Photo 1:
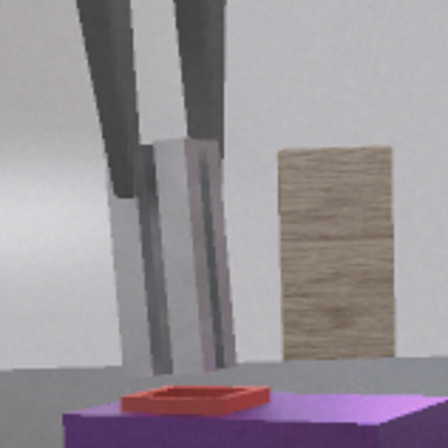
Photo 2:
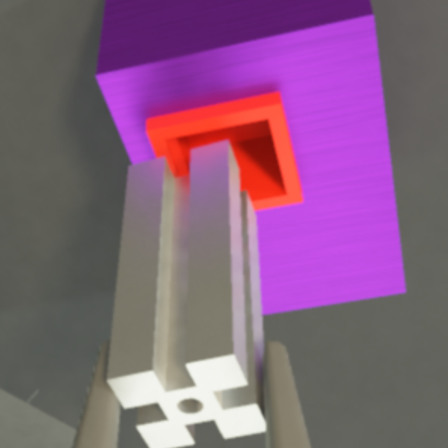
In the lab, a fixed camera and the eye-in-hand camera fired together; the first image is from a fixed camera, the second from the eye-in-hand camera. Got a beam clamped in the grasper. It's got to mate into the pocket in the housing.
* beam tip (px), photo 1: (181, 372)
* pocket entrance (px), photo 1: (196, 392)
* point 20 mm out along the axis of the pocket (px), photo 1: (193, 307)
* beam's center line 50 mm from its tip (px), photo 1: (162, 156)
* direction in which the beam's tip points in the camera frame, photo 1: [0.09, 0.99, 0.06]
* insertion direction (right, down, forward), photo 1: [0.03, 0.99, 0.10]
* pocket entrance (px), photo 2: (227, 168)
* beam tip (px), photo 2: (194, 191)
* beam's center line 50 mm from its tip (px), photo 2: (190, 392)
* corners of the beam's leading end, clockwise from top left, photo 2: (128, 165), (228, 139), (256, 216), (163, 238)
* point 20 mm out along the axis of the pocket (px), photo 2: (230, 240)
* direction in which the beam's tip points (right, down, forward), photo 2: [0.01, -0.73, 0.69]
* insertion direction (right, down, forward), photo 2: [0.00, -0.77, 0.64]
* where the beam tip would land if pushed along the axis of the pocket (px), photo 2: (194, 173)
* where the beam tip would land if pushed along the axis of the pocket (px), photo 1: (181, 395)
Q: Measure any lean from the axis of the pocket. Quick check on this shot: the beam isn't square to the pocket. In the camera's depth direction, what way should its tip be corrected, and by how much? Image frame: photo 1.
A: Away from the camera, 2.3°
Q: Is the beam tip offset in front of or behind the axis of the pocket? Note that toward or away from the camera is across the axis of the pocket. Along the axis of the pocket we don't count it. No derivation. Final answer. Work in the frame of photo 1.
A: in front
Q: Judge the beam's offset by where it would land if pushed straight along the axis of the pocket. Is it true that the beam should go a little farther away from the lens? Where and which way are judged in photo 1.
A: Yes
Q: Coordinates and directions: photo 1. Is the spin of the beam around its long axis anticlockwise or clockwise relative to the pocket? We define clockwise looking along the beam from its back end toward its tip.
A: anticlockwise
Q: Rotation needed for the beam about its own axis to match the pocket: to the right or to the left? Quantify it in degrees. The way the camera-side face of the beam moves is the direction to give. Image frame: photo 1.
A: left, 3.6°
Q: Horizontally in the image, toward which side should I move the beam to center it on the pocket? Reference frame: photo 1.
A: The right.
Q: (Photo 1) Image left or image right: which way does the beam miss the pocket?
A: Image left
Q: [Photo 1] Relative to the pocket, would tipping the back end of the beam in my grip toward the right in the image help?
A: Yes
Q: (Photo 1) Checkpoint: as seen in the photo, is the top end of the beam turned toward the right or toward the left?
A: left
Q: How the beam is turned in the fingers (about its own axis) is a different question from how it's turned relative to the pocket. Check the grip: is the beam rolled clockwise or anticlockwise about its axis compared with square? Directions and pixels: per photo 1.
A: anticlockwise
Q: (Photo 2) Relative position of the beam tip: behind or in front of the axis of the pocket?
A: behind
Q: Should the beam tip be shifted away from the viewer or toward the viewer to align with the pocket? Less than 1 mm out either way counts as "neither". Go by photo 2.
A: toward
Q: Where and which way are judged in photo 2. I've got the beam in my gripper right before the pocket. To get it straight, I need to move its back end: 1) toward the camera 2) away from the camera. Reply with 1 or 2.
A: 2
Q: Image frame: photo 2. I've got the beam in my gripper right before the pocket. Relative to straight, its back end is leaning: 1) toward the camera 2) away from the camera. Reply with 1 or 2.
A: 1
